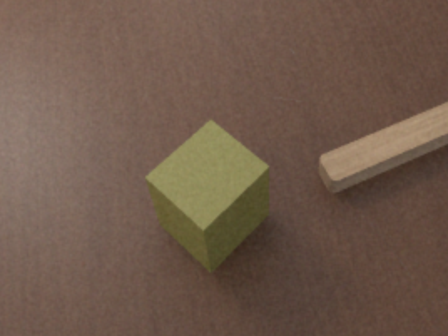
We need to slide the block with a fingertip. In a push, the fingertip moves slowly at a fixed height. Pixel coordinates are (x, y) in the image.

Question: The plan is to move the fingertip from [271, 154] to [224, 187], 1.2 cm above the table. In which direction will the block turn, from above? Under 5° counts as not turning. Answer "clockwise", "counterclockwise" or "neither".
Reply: counterclockwise

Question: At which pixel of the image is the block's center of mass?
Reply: [211, 197]
